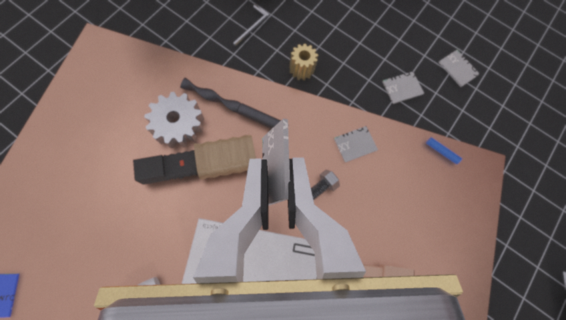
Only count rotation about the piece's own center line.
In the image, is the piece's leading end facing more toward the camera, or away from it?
Away
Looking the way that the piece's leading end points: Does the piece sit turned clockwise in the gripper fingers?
Yes
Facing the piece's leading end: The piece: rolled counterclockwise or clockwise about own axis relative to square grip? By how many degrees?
Counterclockwise, 23°
